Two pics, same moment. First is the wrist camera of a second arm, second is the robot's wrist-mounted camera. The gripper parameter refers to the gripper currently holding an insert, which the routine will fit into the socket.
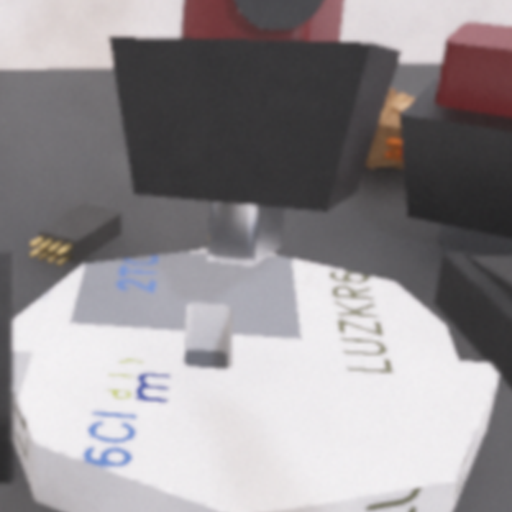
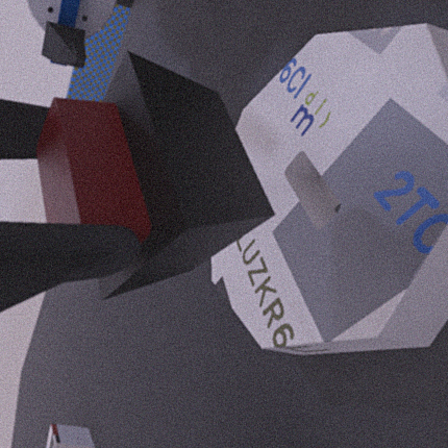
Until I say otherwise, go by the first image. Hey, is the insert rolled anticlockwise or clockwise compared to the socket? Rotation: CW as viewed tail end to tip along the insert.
Clockwise
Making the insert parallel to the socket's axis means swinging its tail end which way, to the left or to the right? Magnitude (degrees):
0.0°
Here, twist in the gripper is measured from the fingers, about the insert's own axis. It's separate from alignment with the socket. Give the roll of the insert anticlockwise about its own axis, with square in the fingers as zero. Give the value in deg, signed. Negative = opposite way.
-15.6
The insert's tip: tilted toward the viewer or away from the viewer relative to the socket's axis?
Toward
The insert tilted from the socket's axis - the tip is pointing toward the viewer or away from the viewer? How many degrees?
Toward, 16.5°
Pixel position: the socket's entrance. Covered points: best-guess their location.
(208, 334)
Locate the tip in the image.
(245, 253)
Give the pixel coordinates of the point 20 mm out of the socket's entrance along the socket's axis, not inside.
(214, 263)
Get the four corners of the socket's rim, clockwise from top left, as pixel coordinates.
(187, 302), (232, 305), (232, 370), (182, 366)
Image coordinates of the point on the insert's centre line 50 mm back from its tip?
(264, 35)
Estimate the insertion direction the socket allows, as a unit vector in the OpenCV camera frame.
[0.03, 0.87, 0.50]
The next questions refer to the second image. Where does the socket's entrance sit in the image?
(309, 187)
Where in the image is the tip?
(237, 186)
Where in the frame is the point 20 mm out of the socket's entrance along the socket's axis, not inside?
(257, 175)
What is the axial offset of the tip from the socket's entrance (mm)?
23 mm
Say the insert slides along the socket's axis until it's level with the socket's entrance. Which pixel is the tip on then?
(296, 200)
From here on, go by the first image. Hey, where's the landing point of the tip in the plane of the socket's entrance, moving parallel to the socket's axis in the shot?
(236, 337)
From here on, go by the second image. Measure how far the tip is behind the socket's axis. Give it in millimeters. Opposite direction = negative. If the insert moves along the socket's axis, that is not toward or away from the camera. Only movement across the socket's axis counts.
4
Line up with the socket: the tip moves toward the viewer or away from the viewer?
Toward
